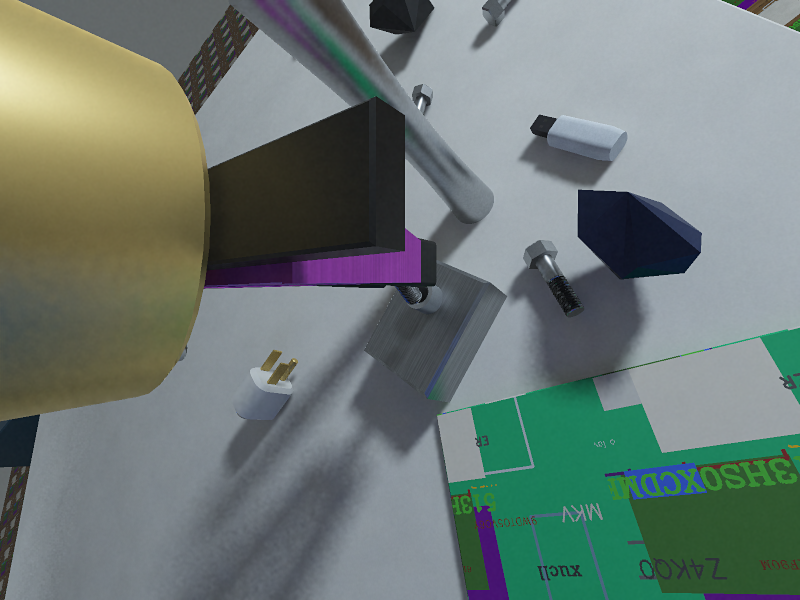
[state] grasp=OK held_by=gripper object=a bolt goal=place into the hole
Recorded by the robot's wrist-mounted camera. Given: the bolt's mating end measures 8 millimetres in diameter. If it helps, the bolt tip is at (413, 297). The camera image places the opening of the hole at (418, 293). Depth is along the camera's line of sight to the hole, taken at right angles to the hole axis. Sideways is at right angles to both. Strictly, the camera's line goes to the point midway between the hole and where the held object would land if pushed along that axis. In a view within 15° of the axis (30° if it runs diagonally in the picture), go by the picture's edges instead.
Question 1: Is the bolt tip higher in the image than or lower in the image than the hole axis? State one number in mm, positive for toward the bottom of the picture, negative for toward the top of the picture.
+2.6
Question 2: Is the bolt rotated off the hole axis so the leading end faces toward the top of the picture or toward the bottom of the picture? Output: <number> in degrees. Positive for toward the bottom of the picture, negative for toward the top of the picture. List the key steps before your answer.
Leading end at (413, 297)
10 mm back along its center line: (405, 285)
If it were straight, that would be at (400, 290)
The difference has a component of 6.7 px toward the top of the picture
At about 2.39 px/mm, that's 6.7 / 2.39 = 2.8 mm
Its back end leans asin(2.8 / 10) = 16° that way, so its leading end points toward the bottom of the picture
Answer: +16
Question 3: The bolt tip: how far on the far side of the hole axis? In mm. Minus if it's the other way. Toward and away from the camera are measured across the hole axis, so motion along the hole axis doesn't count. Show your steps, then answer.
Leading end at (413, 297), hole at (418, 293)
Gap along the axis ≈ 6.8 mm
Pushed straight in, it lands at (421, 301)
Its miss has a component of 6.8 px to the near side
Scale that way ≈ 1.73 px/mm
Offset = 6.8 / 1.73 = 3.9 mm
Answer: -3.9
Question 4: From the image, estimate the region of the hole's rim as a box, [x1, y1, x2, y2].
[410, 284, 426, 302]
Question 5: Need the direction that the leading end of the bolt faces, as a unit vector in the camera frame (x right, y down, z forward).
[0.36, 0.49, 0.80]
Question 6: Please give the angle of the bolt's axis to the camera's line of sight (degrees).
36°
